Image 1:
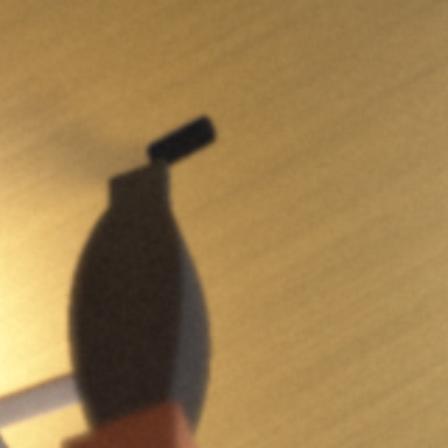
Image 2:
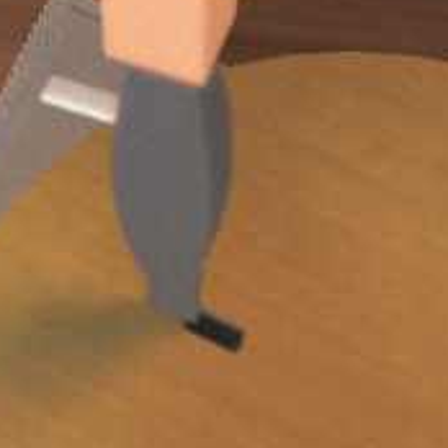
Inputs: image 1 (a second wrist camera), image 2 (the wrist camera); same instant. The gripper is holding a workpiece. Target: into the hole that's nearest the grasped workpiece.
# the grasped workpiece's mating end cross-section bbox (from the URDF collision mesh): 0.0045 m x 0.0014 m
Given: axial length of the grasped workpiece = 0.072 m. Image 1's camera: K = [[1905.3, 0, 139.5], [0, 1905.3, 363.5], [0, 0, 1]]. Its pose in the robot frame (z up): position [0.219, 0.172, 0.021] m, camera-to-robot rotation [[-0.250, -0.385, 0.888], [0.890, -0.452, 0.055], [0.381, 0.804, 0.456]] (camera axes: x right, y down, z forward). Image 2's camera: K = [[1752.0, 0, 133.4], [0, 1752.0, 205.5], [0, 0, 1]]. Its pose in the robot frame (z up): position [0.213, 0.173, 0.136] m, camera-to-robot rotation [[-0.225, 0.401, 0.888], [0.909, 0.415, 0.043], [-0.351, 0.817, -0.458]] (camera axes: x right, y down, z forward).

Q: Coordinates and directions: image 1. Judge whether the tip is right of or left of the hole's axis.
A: left
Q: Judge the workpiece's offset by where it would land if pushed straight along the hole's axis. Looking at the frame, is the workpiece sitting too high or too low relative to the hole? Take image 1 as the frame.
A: Too low
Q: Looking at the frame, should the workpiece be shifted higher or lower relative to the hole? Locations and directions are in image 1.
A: Higher
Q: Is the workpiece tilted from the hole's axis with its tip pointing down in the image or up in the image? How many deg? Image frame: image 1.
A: 8° up
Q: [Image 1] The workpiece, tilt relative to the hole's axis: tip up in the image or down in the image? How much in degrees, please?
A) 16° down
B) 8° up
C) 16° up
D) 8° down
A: B
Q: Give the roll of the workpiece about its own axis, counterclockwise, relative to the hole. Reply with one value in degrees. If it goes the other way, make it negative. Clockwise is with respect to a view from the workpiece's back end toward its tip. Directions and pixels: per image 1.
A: -1
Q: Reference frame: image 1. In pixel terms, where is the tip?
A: [139, 175]
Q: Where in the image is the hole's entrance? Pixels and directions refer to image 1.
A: [181, 143]
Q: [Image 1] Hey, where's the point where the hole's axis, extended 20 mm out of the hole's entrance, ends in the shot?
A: [284, 219]
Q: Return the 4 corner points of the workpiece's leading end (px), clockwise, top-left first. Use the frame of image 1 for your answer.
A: [107, 177], [164, 156], [171, 173], [114, 193]
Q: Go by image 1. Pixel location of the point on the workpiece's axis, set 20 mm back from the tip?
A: [139, 299]
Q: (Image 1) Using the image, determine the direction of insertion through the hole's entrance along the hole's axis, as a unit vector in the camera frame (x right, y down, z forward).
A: [-0.32, -0.35, 0.88]
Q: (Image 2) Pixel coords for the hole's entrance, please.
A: [213, 329]
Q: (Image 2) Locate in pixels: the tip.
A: [174, 308]
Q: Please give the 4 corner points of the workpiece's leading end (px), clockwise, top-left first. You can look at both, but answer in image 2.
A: [152, 293], [201, 309], [195, 323], [146, 306]
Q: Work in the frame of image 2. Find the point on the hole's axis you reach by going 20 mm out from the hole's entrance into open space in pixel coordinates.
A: [301, 248]
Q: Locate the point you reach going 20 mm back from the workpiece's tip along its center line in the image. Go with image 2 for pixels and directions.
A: [172, 188]
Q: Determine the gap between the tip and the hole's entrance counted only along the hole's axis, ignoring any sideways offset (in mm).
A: 0.9
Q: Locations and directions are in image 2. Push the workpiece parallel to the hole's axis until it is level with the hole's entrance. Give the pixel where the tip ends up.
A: [170, 311]
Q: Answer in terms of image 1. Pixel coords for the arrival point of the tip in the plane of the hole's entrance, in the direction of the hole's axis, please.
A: [135, 172]
